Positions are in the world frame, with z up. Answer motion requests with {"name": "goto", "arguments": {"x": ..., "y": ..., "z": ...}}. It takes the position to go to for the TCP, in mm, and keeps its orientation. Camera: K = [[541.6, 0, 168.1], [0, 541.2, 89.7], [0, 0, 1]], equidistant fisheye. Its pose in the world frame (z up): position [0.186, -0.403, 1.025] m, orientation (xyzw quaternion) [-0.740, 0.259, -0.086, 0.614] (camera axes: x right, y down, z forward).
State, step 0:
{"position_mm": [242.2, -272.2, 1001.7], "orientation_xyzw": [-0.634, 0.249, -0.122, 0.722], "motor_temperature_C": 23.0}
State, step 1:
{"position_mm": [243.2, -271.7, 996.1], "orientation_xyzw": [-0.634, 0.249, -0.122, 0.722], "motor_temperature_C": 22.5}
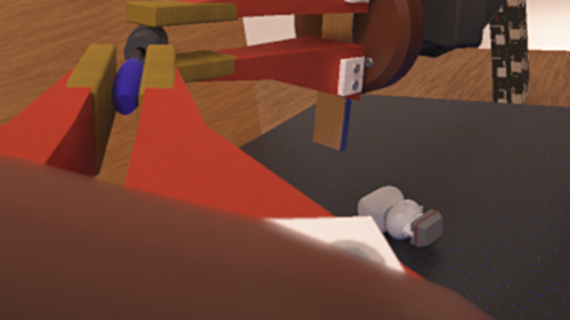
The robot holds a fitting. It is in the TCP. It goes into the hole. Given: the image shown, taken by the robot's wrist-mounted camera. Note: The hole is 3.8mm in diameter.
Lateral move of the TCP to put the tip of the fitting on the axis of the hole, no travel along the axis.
{"name": "goto", "arguments": {"x": 243.0, "y": -271.5, "z": 995.1}}

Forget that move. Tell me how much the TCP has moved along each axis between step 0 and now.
[1.0, 0.5, -5.6]

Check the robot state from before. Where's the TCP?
[243.2, -271.7, 996.1]
